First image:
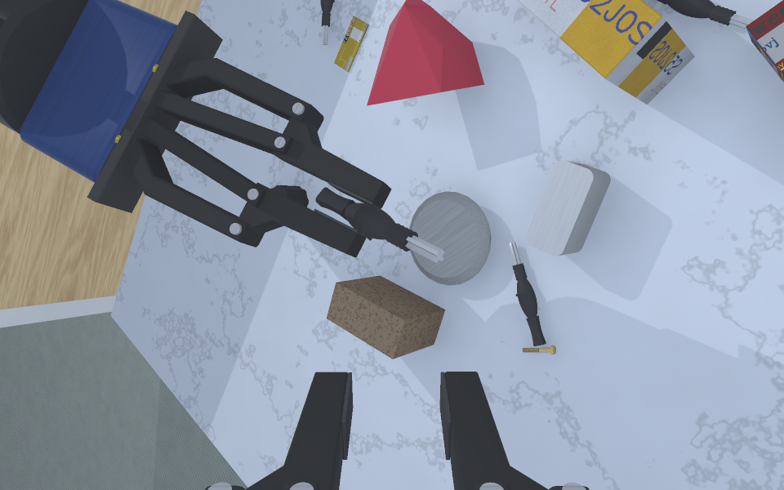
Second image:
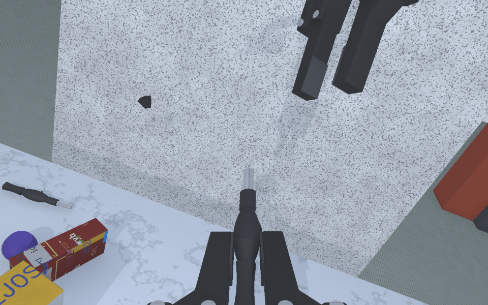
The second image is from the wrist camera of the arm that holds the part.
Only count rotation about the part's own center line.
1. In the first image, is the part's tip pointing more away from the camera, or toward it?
Toward
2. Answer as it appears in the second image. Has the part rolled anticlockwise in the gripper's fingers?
Yes
